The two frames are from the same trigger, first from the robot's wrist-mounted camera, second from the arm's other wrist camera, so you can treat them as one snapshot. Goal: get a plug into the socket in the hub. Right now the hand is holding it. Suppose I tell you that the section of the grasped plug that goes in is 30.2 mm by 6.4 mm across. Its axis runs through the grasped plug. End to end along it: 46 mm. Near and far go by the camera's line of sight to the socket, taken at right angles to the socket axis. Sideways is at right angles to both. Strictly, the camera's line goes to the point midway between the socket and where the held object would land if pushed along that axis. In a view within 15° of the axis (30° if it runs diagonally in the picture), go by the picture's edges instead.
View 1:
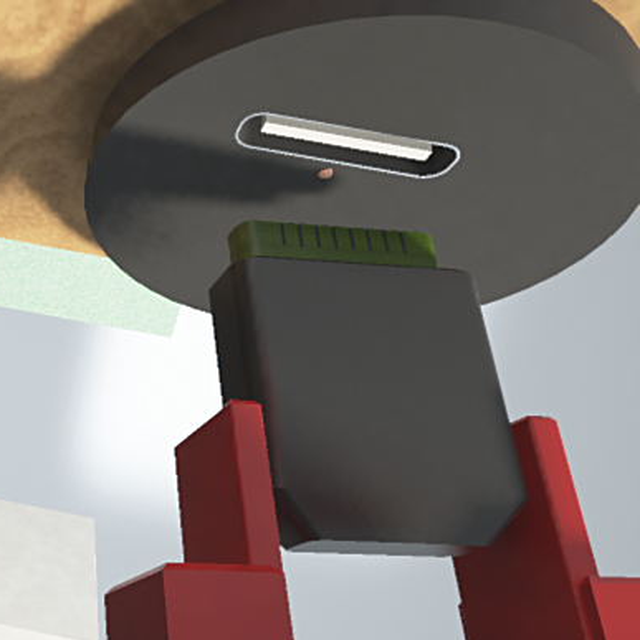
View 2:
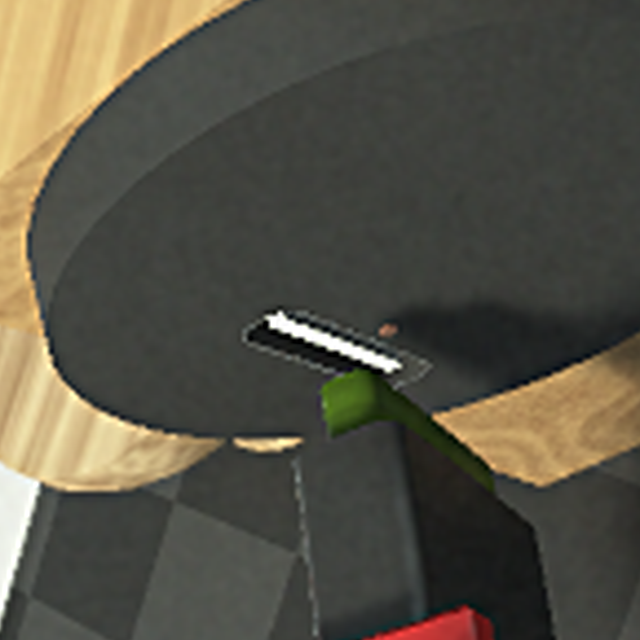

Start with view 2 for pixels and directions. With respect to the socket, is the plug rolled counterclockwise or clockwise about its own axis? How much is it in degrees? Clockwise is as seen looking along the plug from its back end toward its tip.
5° clockwise

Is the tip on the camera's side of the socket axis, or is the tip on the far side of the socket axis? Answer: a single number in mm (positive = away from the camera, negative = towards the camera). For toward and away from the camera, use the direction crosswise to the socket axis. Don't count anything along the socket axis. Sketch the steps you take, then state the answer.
View 2: tip at [411, 430], socket at [342, 352]
View 1: tip at [328, 237], socket at [345, 145]
Let g be the gap along the axis, d the offset away from view 2's camera, and s the offset to the right in view 2
s ≈ 4.8 mm
In view 2 it looks 9.9 mm out along the axis: 0.92 g + 0.4 d - 0.01 s = 9.9
In view 1 it looks 12.9 mm out along the axis: 0.78 g - 0.5 d + 0.39 s = 12.9
Solving: g = 12.2 mm, d = -3.1 mm
=> -3.1

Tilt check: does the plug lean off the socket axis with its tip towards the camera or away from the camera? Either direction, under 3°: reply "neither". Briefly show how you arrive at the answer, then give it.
If it were straight, the plug would be seen about 71° from end-on
It's seen about 61° from end-on
Its back end leans 71 - 61 = 10° towards the camera, so its tip points away from the camera
=> Away

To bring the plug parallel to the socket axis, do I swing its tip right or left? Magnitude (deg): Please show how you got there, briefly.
Tip at [411, 430]
10 mm back along its center line: [427, 515]
If it were straight, that would be at [437, 518]
The difference has a component of 8.4 px left
At about 9.46 px/mm, that's 8.4 / 9.46 = 0.9 mm
Its back end leans asin(0.9 / 10) = 5° that way, so its tip points right
=> 5° left
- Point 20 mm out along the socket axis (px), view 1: [341, 261]
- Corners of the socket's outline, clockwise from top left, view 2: [234, 336], [286, 307], [435, 367], [388, 390]
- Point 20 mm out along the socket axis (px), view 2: [390, 518]
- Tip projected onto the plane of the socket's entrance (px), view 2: [380, 329]
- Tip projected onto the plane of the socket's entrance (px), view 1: [331, 170]

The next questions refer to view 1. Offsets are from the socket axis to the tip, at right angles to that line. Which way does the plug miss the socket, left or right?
left

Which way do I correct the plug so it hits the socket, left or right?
right
